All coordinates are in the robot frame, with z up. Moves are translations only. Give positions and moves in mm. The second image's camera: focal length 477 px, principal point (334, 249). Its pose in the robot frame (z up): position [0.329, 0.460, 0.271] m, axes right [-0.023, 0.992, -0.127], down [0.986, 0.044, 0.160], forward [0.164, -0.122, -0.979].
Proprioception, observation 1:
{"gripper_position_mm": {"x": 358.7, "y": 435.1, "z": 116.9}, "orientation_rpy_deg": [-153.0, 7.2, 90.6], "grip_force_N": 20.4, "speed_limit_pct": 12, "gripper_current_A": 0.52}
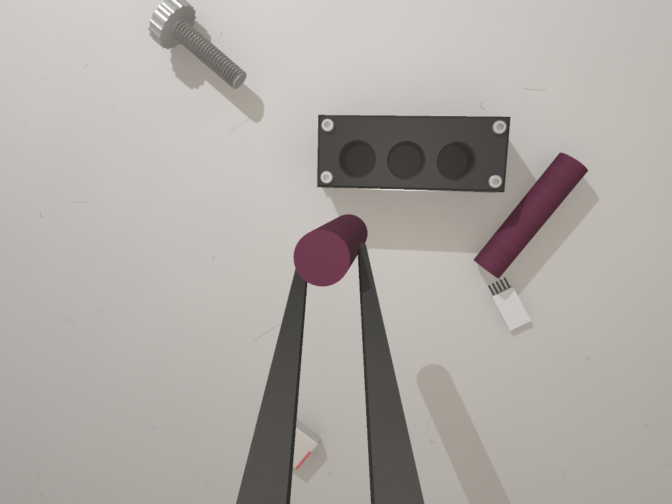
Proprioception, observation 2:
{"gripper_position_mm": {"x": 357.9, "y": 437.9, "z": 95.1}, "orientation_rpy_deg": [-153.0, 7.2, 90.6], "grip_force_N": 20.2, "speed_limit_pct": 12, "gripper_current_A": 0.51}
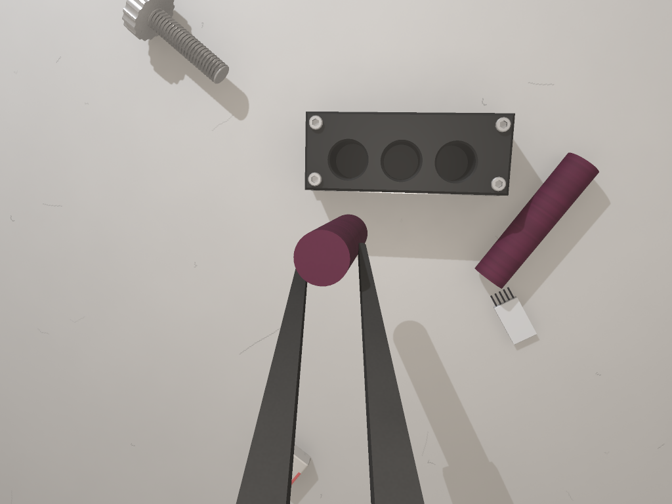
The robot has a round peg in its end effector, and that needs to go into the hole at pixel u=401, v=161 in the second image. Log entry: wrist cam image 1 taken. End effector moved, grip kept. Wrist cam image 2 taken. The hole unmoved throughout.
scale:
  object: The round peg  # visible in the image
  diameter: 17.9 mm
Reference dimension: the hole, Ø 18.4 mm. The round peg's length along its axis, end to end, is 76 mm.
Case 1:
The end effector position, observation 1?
{"x": 358.7, "y": 435.1, "z": 116.9}
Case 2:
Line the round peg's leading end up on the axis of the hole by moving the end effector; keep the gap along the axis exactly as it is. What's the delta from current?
{"x": -34.2, "y": 23.1, "z": 0.0}
